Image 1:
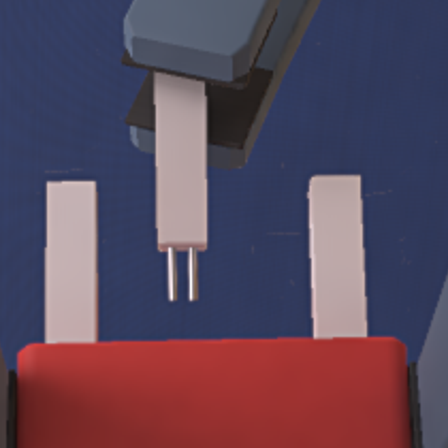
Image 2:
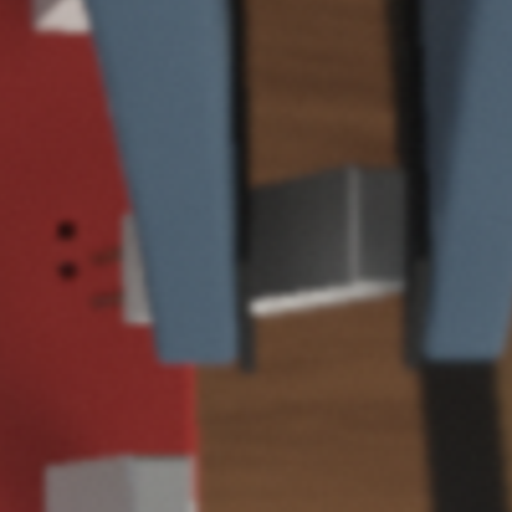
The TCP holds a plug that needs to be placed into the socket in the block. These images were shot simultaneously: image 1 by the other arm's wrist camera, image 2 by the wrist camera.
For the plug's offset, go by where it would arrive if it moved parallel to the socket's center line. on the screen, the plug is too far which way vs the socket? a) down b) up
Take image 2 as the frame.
a

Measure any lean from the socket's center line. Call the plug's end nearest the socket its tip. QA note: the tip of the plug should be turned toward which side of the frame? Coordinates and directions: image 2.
Right
